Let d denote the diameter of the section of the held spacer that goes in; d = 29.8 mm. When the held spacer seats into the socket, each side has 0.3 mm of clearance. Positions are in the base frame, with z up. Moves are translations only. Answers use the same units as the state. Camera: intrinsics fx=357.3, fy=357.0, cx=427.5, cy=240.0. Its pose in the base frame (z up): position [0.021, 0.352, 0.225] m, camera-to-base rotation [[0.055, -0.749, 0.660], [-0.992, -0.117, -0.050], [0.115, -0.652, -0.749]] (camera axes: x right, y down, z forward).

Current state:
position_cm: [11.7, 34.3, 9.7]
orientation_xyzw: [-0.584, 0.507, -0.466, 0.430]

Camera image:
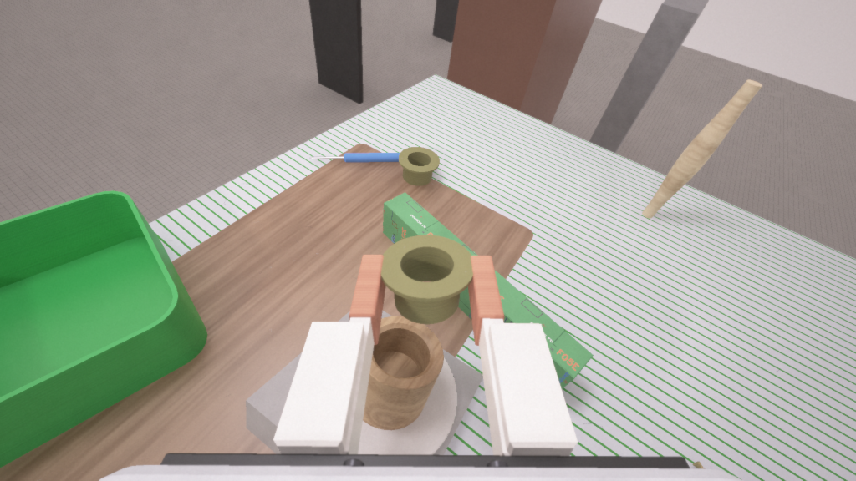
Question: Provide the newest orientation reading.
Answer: [-0.584, 0.507, -0.466, 0.430]
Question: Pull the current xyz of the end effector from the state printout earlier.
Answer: [11.7, 34.3, 9.7]
